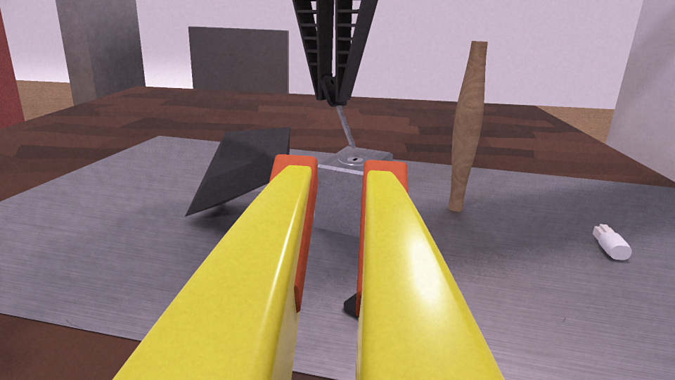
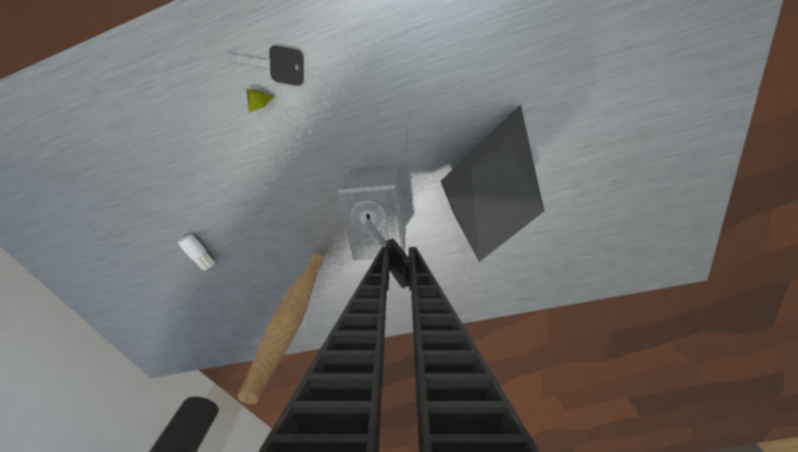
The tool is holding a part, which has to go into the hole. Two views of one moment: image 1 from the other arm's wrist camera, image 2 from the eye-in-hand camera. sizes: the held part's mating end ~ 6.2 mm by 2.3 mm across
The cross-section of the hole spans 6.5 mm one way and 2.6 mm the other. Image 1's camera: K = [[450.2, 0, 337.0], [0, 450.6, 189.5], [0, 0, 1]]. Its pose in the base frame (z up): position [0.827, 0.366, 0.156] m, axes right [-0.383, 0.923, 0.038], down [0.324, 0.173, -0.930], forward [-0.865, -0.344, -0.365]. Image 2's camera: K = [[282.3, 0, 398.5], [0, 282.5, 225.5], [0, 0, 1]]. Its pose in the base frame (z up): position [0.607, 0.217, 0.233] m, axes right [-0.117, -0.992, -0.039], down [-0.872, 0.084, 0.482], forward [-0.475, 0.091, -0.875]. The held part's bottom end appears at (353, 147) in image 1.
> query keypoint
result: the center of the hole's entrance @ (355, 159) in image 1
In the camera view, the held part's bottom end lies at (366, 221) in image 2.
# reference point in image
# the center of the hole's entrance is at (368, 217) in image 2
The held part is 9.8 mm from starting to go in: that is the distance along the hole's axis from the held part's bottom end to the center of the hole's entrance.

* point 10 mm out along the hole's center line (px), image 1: (355, 146)
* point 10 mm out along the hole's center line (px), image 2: (366, 224)
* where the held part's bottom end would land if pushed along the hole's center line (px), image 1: (353, 160)
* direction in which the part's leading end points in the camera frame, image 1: [0.34, 0.94, -0.04]
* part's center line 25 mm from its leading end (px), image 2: (382, 242)
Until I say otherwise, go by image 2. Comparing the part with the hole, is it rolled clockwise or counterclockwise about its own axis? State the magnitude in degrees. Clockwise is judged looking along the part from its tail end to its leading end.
Can't tell exactly from this view: probably between 15 deg clockwise and 16 deg counterclockwise. A closer look or another angle would help.
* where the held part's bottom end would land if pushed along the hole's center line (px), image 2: (368, 214)
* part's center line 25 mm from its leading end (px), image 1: (342, 116)
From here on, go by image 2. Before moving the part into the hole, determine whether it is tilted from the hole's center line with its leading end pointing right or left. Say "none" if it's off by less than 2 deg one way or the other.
left
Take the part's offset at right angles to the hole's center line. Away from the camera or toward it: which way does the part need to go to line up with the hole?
away
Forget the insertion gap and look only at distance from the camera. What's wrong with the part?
Too close to the camera.
